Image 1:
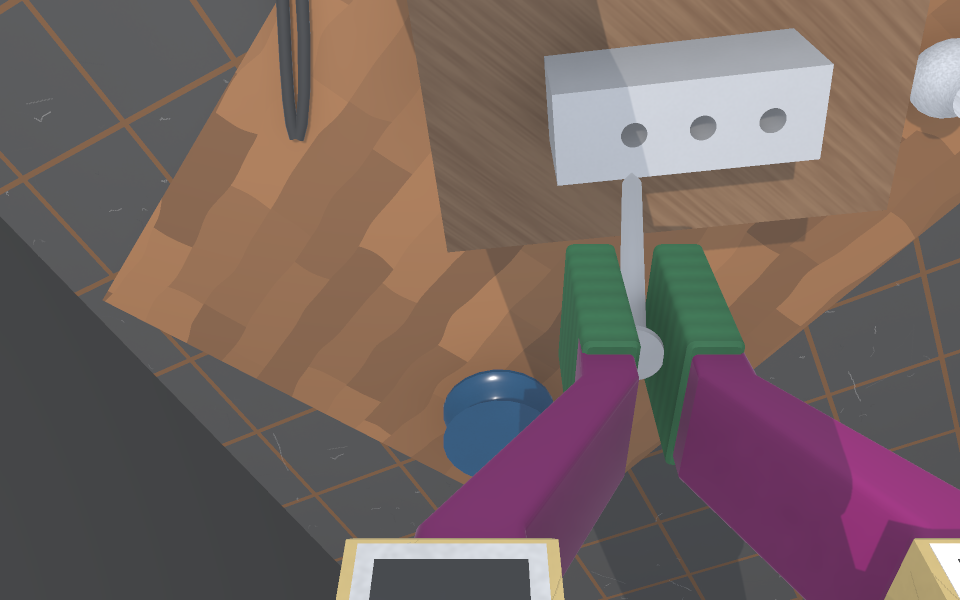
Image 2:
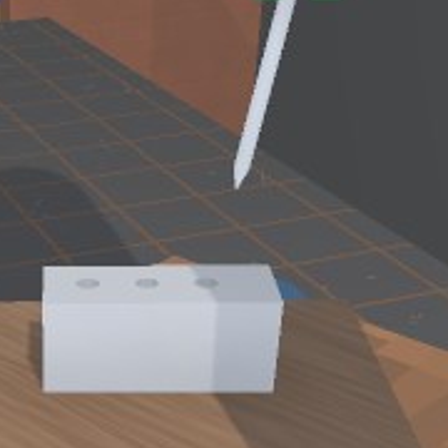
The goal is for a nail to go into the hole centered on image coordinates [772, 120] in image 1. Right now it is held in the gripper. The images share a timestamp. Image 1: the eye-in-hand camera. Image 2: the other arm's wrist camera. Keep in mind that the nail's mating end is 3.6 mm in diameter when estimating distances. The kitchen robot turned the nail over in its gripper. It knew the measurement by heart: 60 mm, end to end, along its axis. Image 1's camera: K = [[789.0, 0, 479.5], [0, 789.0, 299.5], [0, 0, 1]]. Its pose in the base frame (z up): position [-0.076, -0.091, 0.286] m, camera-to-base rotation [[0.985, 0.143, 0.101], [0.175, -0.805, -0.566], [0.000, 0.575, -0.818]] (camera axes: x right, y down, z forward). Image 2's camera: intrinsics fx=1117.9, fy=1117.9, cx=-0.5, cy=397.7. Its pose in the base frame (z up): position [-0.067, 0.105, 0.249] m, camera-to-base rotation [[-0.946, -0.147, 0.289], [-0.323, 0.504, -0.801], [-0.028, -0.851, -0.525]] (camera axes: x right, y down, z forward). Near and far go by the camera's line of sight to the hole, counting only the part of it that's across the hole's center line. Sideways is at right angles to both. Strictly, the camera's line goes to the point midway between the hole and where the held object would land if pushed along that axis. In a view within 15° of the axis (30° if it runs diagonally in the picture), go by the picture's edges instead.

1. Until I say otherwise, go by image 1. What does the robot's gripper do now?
Tilt the nail's tail end 5.6 degrees to the right and 8.0 degrees away from the viewer, pivoting on its leading end. Move the nail 28.6 mm to the right and 20.3 mm away from the viewer. Then slide it straight in.
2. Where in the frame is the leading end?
[631, 173]
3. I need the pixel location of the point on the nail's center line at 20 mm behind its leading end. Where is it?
[632, 219]
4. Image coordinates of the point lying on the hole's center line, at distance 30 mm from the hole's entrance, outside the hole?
[821, 183]
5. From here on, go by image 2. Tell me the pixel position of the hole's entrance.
[87, 283]
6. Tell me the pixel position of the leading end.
[236, 188]
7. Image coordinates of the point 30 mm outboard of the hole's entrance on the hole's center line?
[89, 171]
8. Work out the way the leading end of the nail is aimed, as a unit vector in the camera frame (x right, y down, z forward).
[-0.12, 0.80, 0.59]
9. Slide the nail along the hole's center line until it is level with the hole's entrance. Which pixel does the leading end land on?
[227, 290]
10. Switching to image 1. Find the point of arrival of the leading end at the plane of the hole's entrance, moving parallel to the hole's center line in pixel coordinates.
[612, 119]
